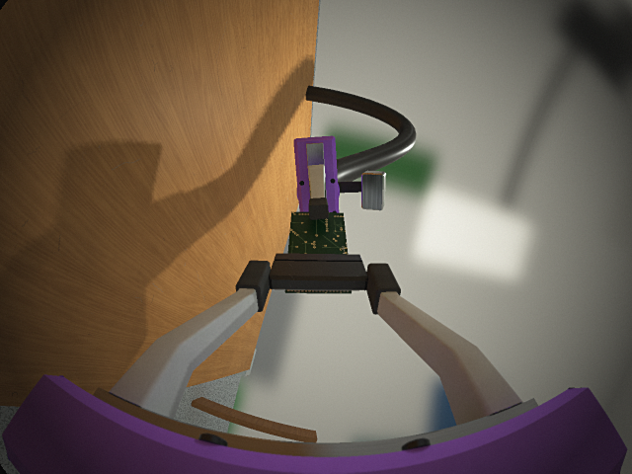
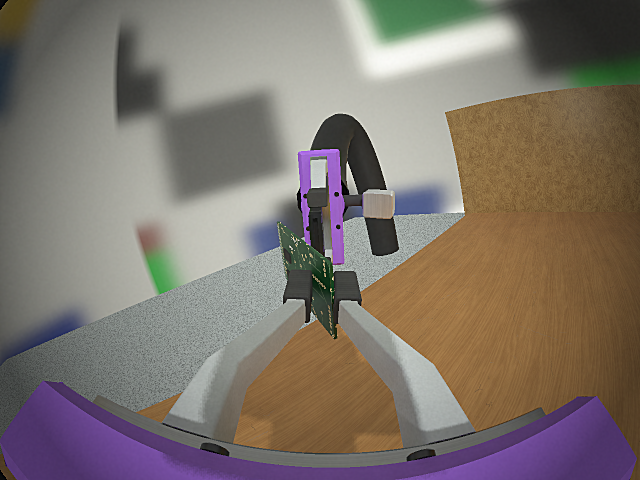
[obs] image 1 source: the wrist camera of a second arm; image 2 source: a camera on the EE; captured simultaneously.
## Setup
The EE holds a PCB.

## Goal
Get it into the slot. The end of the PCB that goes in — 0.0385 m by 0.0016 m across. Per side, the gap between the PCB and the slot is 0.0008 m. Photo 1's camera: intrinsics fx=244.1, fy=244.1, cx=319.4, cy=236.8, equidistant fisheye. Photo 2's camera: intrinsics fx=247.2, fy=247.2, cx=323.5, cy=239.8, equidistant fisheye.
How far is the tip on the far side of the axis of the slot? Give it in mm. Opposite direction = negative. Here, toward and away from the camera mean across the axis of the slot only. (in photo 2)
+6.5
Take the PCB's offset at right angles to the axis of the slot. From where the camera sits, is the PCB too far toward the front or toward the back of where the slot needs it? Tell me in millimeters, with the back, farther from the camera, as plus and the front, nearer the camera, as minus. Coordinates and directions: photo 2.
+6.5 mm
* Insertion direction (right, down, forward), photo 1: [0.02, 0.37, -0.93]
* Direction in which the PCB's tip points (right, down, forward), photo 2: [-0.46, -0.30, 0.84]
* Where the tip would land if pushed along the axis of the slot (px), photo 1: (318, 294)
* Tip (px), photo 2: (282, 250)
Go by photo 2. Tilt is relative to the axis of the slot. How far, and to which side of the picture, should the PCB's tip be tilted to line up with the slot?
26° to the right
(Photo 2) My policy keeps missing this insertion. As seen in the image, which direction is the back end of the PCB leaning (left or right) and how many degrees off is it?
Right, 26 degrees
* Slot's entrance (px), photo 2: (317, 249)
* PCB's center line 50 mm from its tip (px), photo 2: (316, 287)
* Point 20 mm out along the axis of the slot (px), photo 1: (317, 245)
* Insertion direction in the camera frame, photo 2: [0.01, -0.36, 0.93]
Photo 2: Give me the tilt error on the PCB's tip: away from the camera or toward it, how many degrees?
Away from the camera, 9°
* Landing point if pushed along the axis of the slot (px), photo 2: (282, 250)
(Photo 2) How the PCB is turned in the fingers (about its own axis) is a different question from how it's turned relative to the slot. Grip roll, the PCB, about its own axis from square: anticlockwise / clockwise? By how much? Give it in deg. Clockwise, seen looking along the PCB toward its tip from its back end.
Anticlockwise, 7 degrees
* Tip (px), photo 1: (318, 293)
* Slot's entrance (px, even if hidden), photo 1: (318, 260)
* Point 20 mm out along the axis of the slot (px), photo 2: (316, 263)
